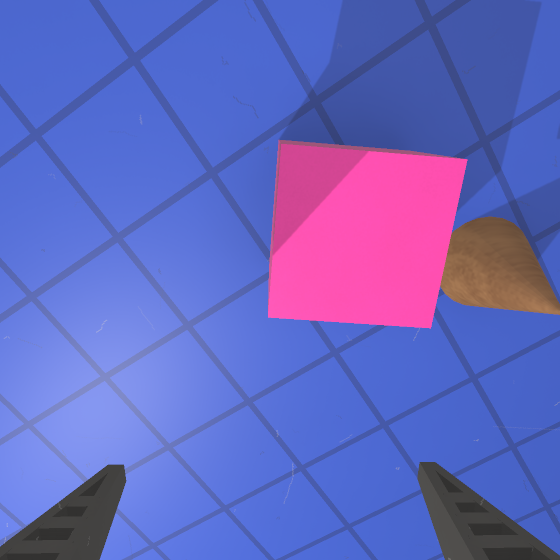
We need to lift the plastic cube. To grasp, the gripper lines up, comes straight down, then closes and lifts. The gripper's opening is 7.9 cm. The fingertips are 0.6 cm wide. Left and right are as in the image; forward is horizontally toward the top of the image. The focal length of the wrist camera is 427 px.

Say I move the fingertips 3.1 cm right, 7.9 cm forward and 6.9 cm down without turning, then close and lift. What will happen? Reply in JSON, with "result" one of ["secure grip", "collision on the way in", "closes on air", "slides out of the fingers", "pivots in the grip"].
{"result": "secure grip"}

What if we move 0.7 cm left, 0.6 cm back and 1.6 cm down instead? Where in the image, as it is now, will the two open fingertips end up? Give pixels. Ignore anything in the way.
(122, 447) and (377, 445)

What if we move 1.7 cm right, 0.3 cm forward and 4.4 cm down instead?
(210, 374) and (426, 373)

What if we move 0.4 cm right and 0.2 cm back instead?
(139, 479) and (430, 476)

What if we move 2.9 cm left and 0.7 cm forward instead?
(12, 454) and (314, 452)

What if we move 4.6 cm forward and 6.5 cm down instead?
(166, 244) and (376, 244)
